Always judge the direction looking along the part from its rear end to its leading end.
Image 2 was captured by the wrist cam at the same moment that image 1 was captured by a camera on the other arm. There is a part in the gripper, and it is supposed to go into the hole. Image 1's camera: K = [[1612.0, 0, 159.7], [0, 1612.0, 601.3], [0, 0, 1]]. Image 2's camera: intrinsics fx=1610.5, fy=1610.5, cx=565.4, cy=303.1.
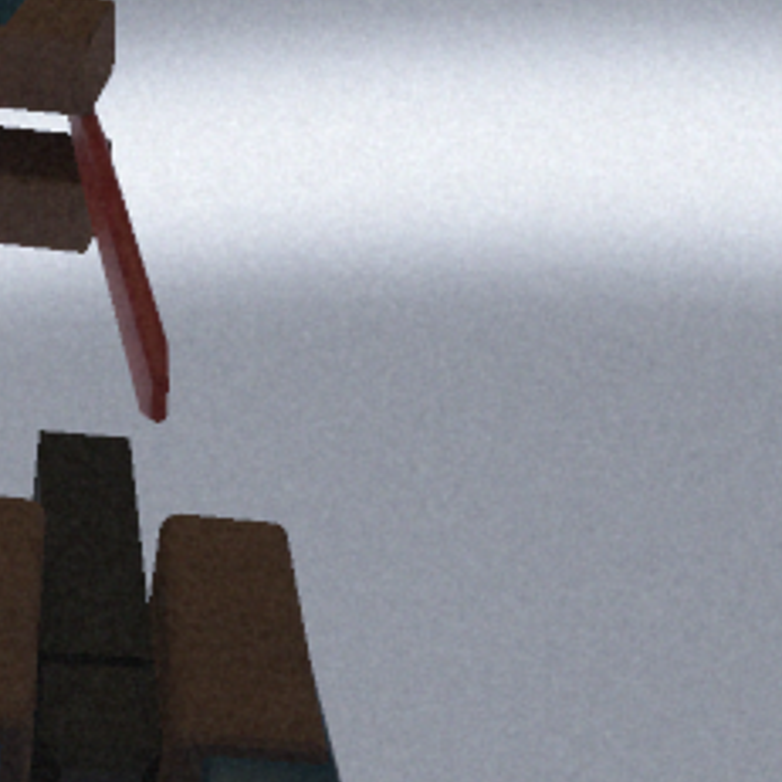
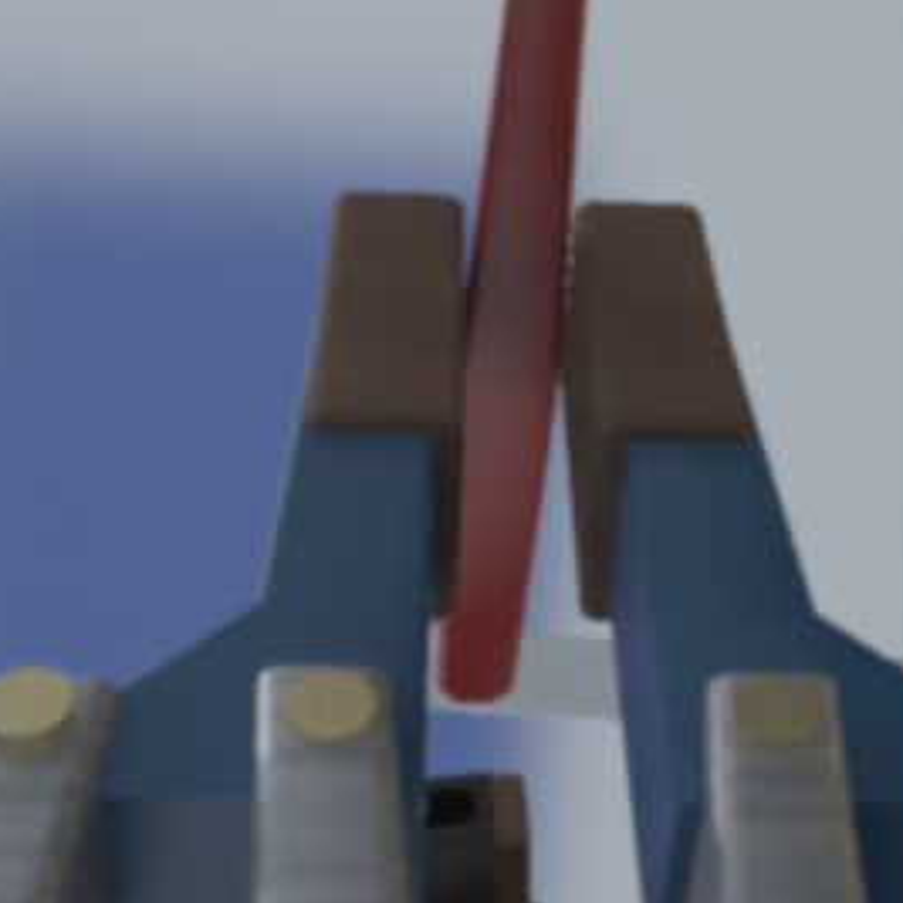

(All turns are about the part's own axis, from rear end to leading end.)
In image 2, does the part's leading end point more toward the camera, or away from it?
Away
